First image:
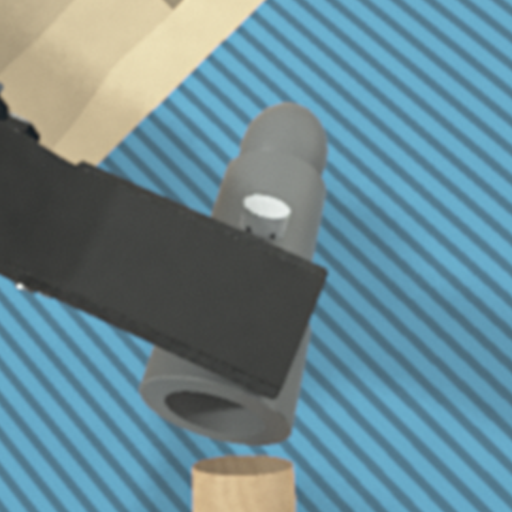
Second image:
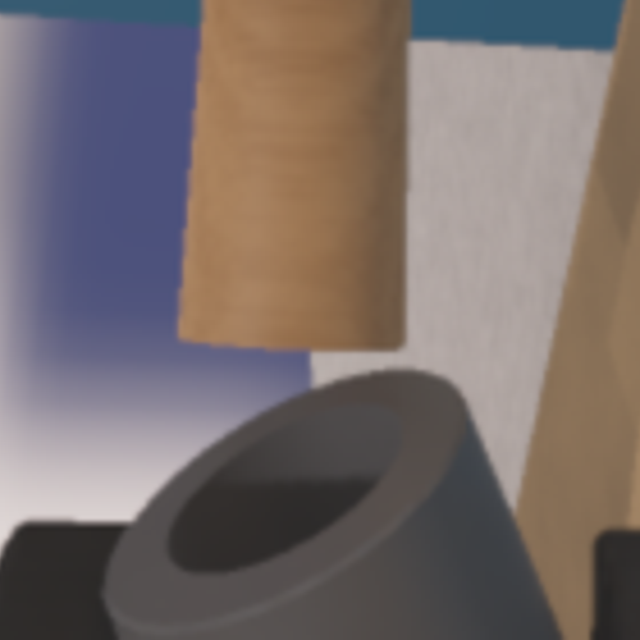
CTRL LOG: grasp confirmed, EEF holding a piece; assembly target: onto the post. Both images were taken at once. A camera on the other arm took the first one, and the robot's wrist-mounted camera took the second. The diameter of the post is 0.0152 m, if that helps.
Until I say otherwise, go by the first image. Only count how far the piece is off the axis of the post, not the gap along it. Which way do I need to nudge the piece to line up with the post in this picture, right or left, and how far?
Right, 4.2 mm
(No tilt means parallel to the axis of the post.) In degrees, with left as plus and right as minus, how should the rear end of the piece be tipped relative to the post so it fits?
+16°
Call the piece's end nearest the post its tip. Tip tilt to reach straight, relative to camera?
27° away from the camera.
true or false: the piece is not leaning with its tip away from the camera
true
